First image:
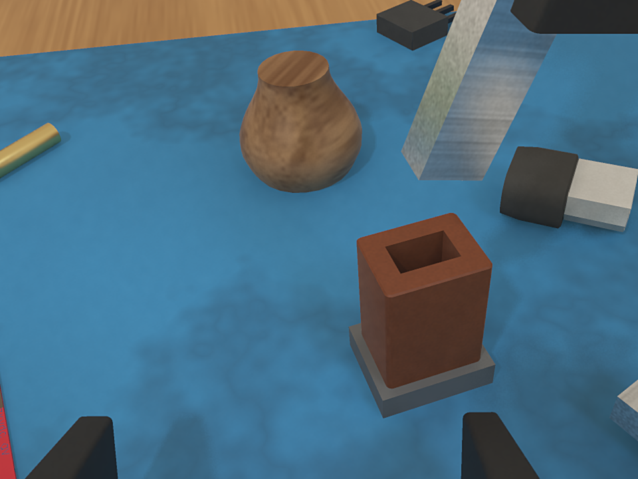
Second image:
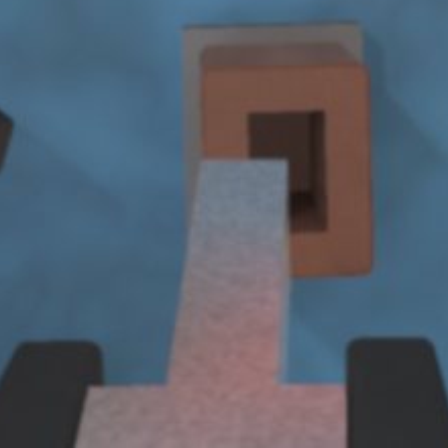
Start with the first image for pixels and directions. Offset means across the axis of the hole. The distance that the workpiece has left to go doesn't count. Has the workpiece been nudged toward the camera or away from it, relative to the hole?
Toward it
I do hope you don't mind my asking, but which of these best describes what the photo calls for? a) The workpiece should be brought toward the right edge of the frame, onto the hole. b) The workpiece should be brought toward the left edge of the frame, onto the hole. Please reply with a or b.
b
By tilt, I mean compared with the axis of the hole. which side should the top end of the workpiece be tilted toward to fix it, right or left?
left
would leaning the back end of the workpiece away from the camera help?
no
